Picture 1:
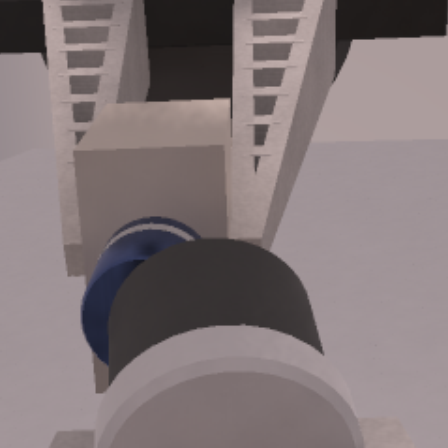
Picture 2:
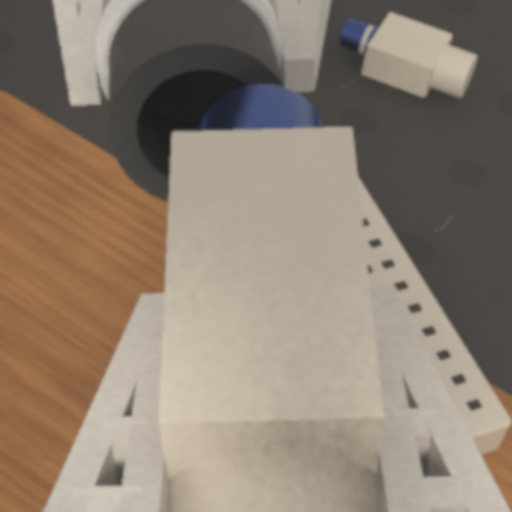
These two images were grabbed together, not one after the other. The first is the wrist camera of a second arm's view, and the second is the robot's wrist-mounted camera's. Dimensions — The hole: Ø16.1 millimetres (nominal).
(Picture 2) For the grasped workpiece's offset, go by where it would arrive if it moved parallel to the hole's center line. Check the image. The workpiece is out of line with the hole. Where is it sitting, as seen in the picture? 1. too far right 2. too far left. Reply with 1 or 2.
1

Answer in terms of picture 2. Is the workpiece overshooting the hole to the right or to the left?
right

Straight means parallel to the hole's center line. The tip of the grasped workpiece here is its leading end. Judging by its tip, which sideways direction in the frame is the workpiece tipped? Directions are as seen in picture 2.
Right

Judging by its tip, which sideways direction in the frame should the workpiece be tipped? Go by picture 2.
Left

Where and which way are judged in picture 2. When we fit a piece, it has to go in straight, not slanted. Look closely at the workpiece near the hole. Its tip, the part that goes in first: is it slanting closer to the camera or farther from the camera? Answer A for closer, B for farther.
A

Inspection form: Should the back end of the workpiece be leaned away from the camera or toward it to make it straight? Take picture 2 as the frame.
The back end should be leaned 13° toward the camera.
